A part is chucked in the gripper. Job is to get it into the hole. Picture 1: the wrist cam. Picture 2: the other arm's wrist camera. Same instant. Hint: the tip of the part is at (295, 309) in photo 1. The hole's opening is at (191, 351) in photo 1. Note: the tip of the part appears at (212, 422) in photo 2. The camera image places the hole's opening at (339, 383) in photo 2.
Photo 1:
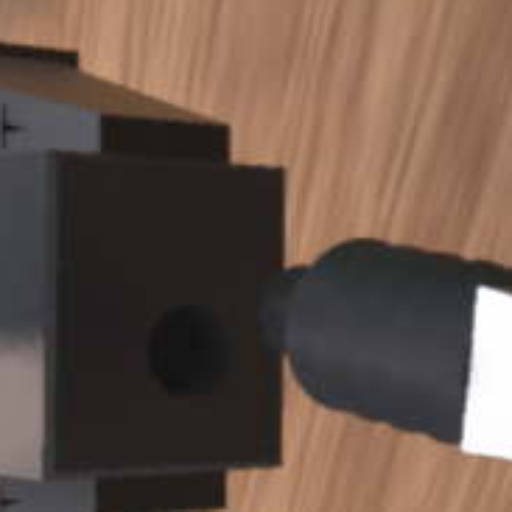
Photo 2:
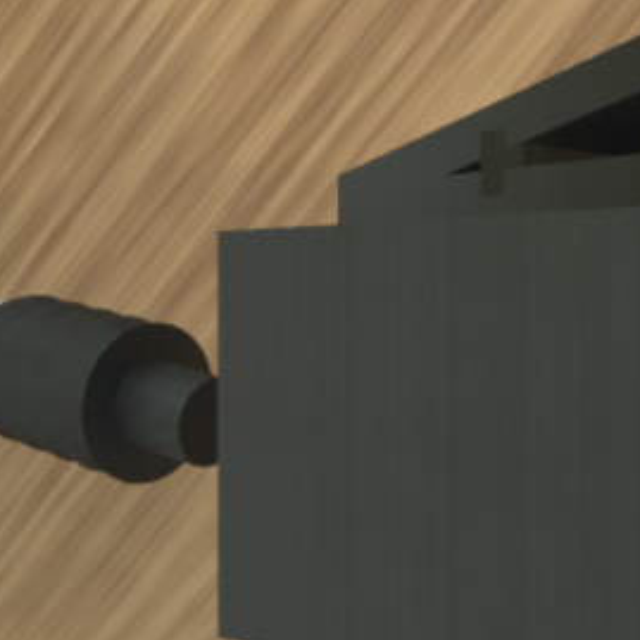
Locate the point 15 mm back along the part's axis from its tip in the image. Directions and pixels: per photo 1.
(400, 335)

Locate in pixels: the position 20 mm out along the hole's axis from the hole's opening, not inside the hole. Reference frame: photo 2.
(174, 377)

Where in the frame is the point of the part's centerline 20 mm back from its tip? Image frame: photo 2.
(83, 383)

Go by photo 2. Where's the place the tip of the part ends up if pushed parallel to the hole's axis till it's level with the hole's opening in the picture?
(350, 431)

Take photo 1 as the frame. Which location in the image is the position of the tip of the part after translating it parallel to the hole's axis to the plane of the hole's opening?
(203, 309)

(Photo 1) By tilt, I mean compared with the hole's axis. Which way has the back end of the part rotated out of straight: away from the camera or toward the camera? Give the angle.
Away from the camera, 4°

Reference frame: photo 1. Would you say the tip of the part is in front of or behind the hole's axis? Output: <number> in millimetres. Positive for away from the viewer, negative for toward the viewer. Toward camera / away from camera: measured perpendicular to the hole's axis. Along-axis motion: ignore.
+1.2

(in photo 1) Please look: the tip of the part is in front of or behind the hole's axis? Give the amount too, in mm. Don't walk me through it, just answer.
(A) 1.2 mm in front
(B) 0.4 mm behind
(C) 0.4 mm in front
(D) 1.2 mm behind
D

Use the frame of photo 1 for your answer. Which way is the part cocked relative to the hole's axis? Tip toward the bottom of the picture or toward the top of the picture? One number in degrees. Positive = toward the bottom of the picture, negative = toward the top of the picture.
-8

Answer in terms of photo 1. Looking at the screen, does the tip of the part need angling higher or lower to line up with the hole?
Lower

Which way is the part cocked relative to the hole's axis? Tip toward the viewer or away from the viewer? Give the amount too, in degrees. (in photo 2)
3° toward

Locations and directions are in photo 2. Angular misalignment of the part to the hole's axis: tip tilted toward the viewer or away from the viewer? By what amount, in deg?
3° toward
